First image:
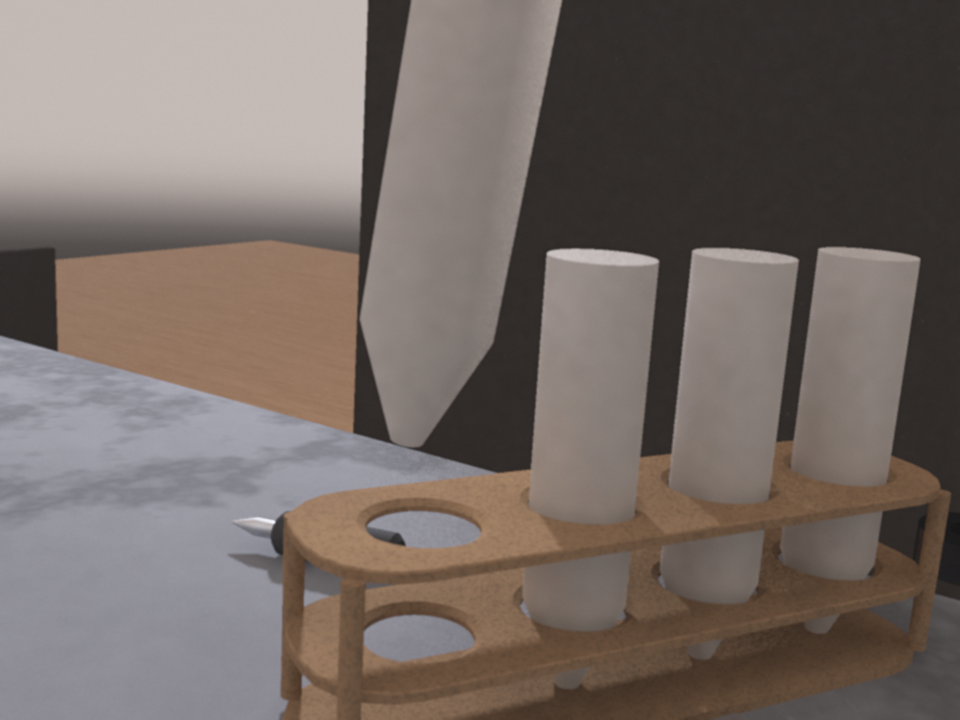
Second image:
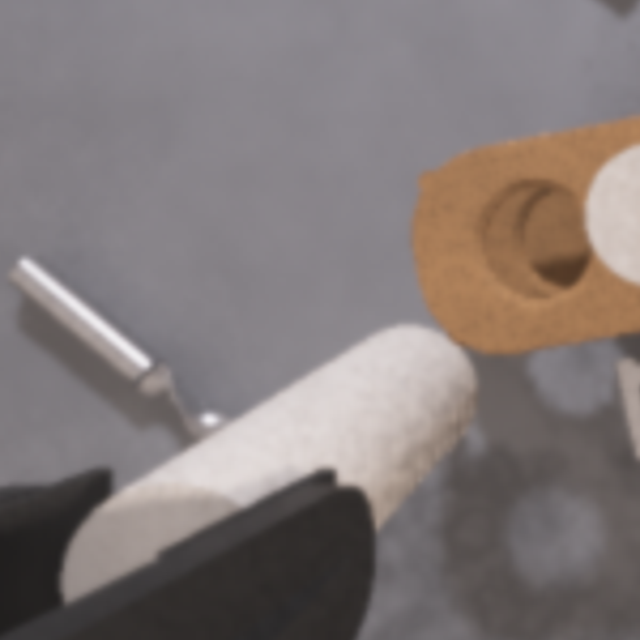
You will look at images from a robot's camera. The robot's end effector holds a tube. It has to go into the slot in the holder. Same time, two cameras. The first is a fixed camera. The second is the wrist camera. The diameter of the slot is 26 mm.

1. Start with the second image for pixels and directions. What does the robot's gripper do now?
Tilt the tube's tail end 7° up in the image and 4° away from the camera, pivoting on its leading end. Shift the tube 20.6 mm up in the image and 16.0 mm toward the camera. Then push it straight in.
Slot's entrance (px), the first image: (424, 521)
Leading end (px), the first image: (406, 440)
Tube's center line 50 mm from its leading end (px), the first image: (452, 186)
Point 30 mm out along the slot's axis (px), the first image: (430, 391)
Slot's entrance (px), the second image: (536, 243)
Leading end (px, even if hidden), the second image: (445, 363)
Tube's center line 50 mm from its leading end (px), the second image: (356, 437)
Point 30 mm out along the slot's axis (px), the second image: (489, 249)
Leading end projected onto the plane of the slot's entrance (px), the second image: (491, 346)
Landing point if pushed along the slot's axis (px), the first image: (400, 568)

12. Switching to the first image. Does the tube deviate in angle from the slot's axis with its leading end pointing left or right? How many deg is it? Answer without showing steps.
Left, 7°
